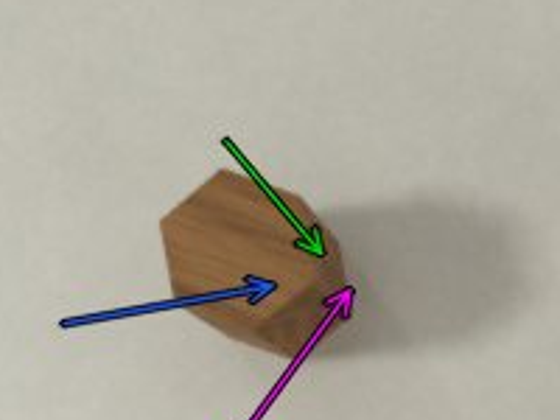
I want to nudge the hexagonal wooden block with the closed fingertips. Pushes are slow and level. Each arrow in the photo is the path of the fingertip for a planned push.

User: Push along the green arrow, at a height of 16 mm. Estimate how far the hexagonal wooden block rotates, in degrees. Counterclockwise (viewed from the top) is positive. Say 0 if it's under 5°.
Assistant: -52
